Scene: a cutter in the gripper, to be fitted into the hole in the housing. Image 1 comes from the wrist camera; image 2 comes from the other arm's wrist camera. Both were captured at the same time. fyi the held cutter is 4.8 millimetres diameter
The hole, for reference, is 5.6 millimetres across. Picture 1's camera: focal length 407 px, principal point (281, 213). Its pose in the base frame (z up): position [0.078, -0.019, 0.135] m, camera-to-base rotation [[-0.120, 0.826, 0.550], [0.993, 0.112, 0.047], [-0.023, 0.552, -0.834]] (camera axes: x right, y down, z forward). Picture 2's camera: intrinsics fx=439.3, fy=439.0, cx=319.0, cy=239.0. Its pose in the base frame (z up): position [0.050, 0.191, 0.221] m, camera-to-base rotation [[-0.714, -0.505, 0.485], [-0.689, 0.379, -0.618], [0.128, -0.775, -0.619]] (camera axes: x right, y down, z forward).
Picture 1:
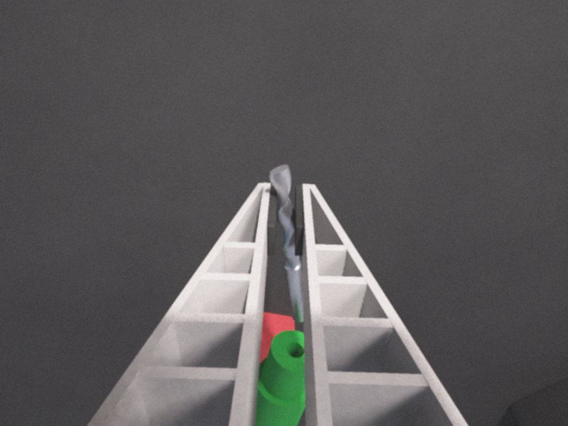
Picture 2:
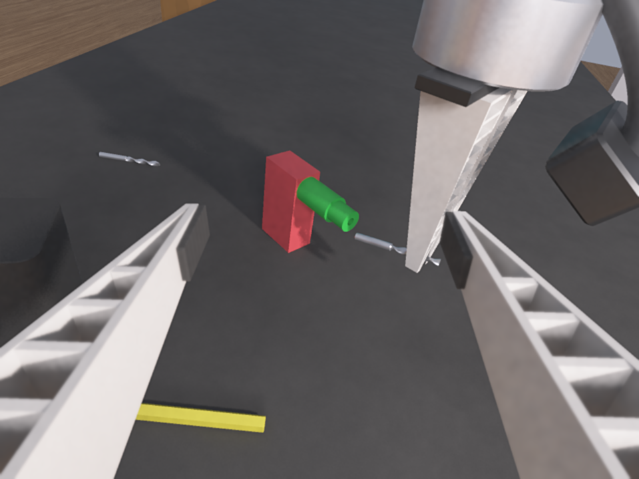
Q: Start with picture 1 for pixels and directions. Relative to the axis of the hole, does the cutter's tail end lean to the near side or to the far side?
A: near side

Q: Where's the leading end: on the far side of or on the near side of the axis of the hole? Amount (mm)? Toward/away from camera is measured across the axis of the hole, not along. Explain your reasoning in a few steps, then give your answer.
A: Picture 1: leading end at (299, 316), hole at (295, 349)
Picture 2: leading end at (355, 236), hole at (350, 221)
Let g be the gap along the axis, d the offset away from picture 1's camera, and s the offset to the right in picture 1
s ≈ -2.2 mm
In picture 1 it looks 9.7 mm out along the axis: 0.64 g + 0.77 d + 0.01 s = 9.7
In picture 2 it looks 5.3 mm across the axis (down is positive): 0.9 d + 0.44 s = 5.3
Solving: g = 6.8 mm, d = 7.0 mm
So: 7.0 mm to the far side

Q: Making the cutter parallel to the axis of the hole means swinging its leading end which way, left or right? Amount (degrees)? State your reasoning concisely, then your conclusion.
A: Leading end at (299, 316)
50 mm back along its center line: (282, 191)
If it were straight, that would be at (348, 177)
The difference has a component of 55.1 px left
At about 4.24 px/mm, that's 55.1 / 4.24 = 13.0 mm
Its tail end leans asin(13.0 / 50) = 15° that way, so its leading end points right
So: 15 degrees left
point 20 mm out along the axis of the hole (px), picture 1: (311, 304)
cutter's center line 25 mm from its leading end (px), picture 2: (391, 247)
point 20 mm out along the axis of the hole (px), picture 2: (372, 238)
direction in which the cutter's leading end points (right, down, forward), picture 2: [-0.86, -0.29, 0.42]
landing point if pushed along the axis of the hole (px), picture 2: (348, 230)
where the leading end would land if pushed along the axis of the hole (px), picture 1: (294, 330)
